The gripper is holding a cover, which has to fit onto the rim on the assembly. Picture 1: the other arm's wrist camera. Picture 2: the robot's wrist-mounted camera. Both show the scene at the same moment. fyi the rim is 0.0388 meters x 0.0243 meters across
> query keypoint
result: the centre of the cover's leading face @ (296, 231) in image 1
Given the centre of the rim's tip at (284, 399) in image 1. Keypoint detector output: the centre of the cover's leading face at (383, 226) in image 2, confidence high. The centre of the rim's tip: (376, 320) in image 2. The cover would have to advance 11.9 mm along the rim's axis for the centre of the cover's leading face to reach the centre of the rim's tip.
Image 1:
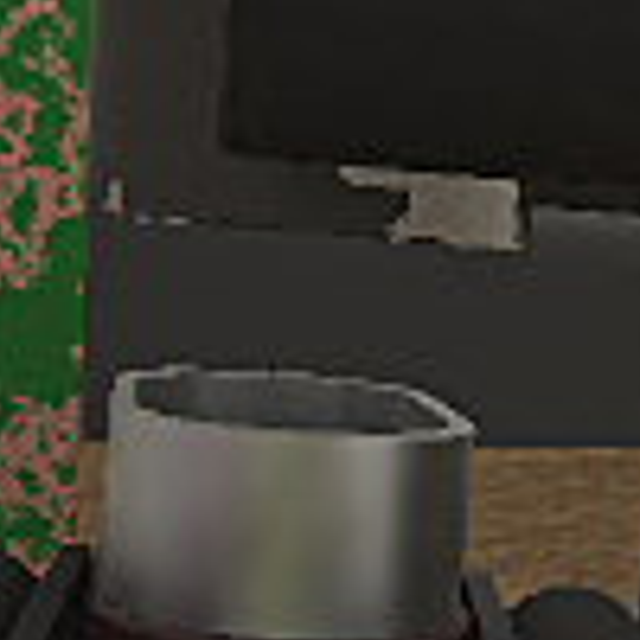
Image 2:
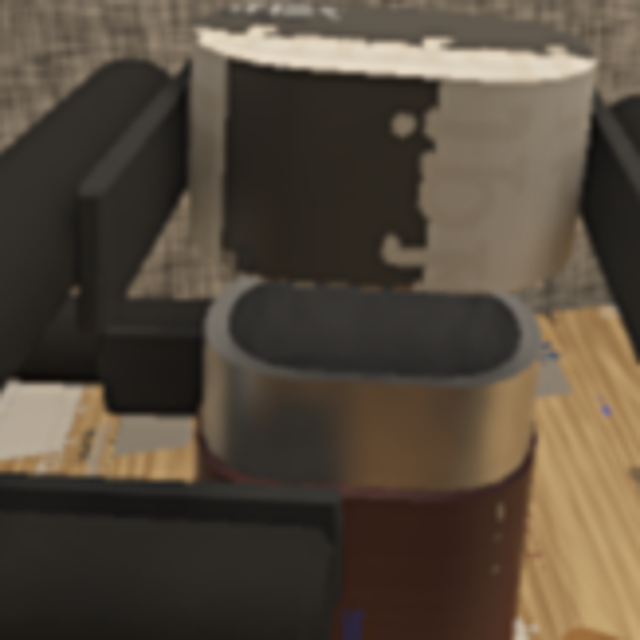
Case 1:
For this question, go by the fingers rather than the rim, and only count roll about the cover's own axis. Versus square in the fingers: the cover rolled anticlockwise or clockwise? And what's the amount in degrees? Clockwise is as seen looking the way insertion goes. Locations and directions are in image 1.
0 degrees
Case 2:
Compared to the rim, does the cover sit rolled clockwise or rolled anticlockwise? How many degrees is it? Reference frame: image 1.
0 degrees
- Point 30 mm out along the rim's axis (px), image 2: (394, 74)
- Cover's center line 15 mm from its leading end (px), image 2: (392, 101)
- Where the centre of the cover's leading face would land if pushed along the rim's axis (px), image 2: (376, 320)
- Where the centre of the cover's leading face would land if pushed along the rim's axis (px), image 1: (284, 399)
